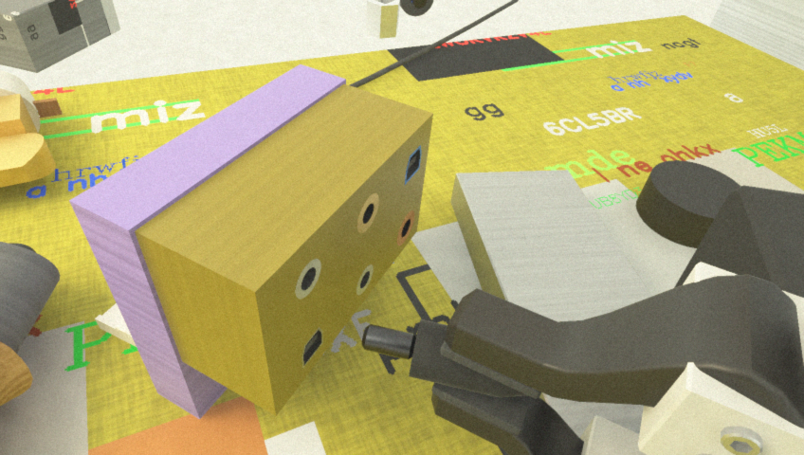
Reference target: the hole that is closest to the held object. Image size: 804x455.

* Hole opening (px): (308, 278)
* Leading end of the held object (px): (363, 336)
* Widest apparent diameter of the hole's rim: 26 px
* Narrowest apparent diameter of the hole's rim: 10 px
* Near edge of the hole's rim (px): (303, 276)
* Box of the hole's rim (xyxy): [301, 267, 315, 290]
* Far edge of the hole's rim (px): (312, 281)
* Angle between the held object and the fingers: 15°
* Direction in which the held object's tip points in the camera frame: [-0.98, -0.20, 0.09]
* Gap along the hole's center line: 18 mm
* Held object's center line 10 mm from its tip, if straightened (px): (405, 356)
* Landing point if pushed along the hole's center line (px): (294, 301)

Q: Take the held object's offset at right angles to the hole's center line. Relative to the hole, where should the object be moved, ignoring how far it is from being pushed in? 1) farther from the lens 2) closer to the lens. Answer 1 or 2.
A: 1

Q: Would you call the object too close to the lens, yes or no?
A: Yes

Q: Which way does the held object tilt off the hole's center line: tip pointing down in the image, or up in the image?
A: Down

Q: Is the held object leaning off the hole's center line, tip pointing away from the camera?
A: No

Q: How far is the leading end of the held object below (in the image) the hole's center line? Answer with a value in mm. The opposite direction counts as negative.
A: 6
